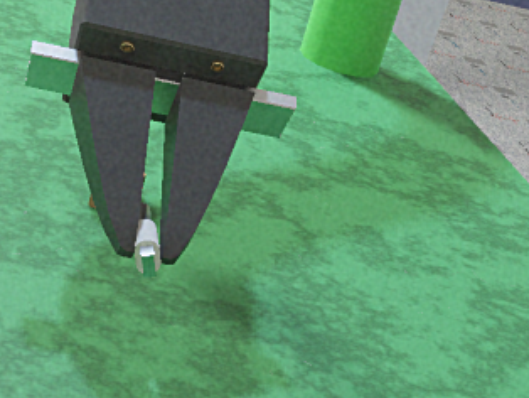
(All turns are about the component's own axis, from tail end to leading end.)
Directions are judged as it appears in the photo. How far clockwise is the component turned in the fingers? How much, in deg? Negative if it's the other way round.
-18
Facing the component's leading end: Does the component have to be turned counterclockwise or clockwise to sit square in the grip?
clockwise
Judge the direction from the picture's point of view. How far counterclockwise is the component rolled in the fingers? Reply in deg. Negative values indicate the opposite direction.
18
